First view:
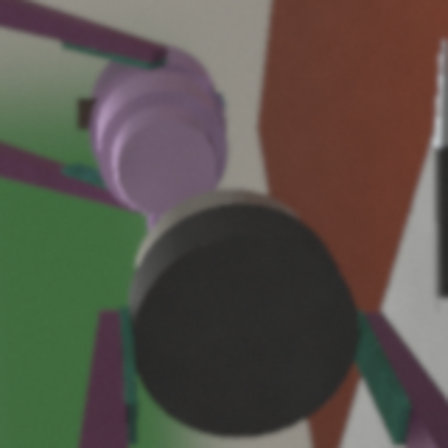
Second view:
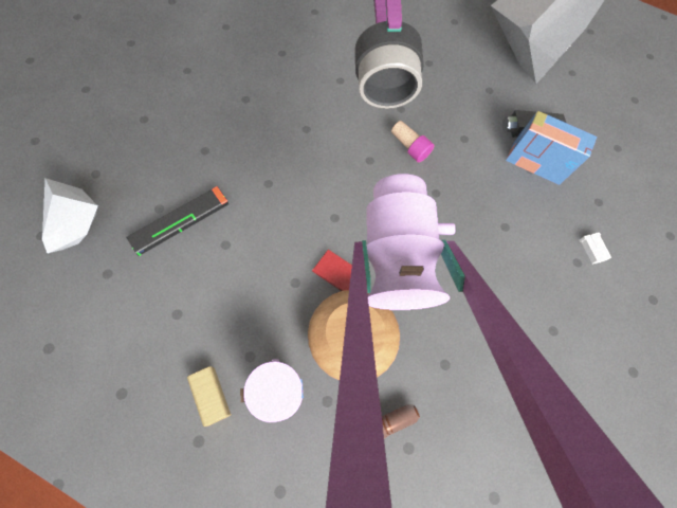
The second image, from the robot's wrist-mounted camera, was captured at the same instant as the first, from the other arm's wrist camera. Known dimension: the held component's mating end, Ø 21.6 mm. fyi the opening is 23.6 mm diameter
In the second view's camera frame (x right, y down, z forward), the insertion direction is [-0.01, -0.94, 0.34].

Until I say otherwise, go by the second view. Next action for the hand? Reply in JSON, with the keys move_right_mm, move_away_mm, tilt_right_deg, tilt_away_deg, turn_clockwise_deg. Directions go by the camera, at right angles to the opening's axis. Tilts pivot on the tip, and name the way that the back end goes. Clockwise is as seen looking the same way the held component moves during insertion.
{"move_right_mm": -1.3, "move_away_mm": 5.9, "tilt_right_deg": 0, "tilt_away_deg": 0, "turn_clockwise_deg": 0}

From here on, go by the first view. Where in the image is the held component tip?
(166, 169)

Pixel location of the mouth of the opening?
(226, 275)

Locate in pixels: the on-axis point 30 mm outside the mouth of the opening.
(208, 211)

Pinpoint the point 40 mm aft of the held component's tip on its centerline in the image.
(155, 116)

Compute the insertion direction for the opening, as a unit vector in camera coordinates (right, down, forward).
[0.02, 0.44, -0.90]

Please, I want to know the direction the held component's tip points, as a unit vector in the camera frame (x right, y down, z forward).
[0.02, 0.44, -0.90]

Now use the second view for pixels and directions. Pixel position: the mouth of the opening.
(390, 88)

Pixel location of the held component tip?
(399, 186)

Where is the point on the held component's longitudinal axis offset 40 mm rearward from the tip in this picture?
(405, 280)

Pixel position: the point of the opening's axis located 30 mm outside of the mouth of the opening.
(393, 142)

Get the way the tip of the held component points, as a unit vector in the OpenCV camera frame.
[-0.01, -0.94, 0.34]

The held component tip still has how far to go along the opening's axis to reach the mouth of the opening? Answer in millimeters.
55.8 mm

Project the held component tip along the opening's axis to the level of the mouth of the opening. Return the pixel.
(392, 78)

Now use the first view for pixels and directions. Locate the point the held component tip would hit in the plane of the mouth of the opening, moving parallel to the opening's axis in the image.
(188, 277)
